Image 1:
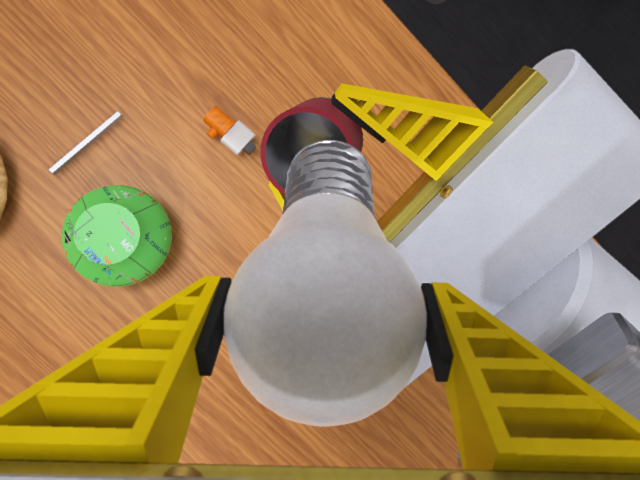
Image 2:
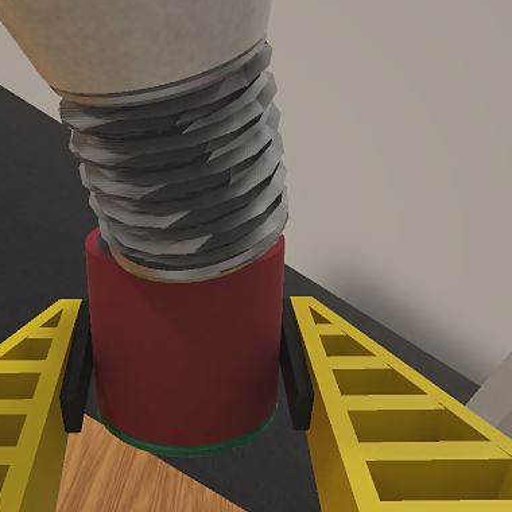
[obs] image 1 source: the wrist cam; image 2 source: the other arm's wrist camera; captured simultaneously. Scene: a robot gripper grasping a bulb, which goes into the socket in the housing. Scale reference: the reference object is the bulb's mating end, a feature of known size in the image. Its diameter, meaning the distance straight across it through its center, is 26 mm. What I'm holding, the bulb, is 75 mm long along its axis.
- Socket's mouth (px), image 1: (307, 156)
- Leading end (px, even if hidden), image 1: (329, 174)
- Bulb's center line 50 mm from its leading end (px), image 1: (326, 304)
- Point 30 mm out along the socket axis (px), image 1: (282, 183)
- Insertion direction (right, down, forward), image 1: [0.15, -0.39, 0.91]
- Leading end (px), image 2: (197, 224)
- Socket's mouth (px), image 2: (185, 236)
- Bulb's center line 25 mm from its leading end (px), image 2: (155, 49)
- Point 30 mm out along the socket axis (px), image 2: (182, 30)
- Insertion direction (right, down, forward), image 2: [0.01, 0.94, 0.33]
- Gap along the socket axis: 0.46 cm
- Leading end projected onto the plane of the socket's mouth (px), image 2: (197, 256)
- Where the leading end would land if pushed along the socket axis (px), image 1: (332, 170)
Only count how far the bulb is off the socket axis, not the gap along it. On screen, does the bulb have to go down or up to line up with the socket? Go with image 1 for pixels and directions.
Up
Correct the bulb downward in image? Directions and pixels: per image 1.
No
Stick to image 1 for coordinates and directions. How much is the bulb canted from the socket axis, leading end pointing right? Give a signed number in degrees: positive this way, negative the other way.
-7
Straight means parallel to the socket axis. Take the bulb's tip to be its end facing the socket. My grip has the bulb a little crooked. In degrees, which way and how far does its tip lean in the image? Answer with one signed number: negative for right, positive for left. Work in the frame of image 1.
7°
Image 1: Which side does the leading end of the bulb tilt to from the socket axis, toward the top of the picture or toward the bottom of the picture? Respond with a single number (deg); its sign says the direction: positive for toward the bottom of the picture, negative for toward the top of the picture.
-21
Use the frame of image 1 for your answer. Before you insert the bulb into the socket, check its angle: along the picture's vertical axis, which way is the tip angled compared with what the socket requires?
Up
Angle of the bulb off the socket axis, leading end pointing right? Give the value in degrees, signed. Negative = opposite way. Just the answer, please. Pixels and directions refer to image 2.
11
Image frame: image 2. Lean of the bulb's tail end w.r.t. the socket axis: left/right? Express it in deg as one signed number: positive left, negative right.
11
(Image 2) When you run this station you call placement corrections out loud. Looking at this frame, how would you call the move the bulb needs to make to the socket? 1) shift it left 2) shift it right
1
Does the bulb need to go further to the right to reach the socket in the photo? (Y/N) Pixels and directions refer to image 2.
N
